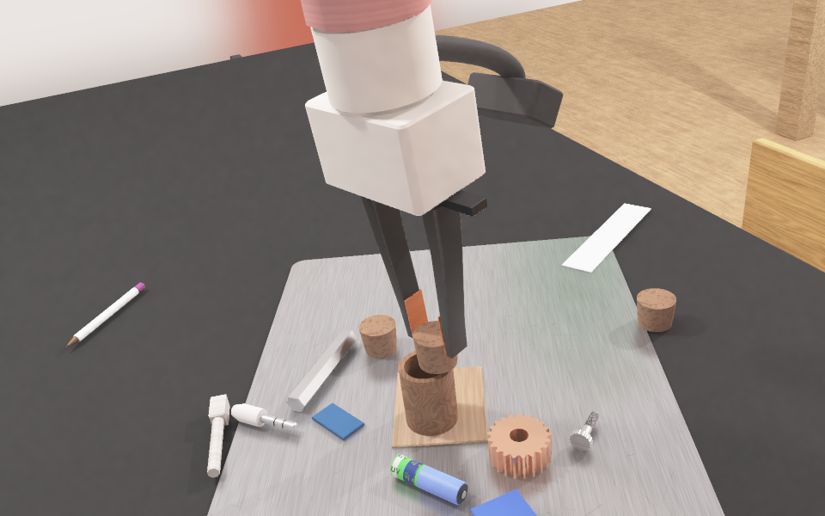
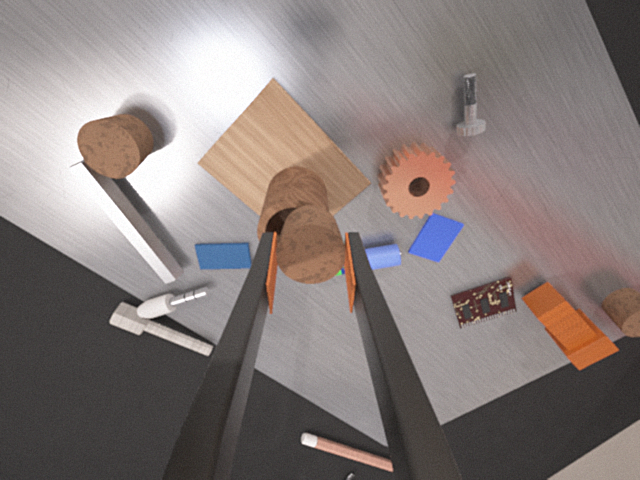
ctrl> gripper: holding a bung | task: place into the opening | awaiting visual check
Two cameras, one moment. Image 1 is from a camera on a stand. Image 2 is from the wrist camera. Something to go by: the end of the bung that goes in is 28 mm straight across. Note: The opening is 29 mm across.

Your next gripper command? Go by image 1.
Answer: Move the bung 8.7 mm to the left and 3.2 mm further from the camera. Then guide it straight in.
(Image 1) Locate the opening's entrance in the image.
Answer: x=425, y=365
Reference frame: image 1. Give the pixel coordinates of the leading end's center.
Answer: x=438, y=362
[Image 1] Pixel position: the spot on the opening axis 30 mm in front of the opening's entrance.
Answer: x=420, y=328
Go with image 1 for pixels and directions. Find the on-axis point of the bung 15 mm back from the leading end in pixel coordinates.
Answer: x=436, y=343
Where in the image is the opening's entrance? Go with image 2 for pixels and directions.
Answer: x=294, y=233
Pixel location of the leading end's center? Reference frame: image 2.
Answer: x=310, y=229
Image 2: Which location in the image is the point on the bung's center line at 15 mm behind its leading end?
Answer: x=310, y=245
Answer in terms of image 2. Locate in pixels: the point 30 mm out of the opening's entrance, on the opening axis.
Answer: x=291, y=270
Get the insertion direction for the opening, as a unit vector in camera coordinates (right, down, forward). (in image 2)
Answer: [-0.03, -0.52, 0.85]
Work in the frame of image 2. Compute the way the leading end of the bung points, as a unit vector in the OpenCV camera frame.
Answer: [-0.03, -0.50, 0.86]
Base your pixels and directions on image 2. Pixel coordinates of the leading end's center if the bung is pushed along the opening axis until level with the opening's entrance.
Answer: x=310, y=225
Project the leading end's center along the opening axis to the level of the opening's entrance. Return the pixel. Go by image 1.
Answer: x=438, y=366
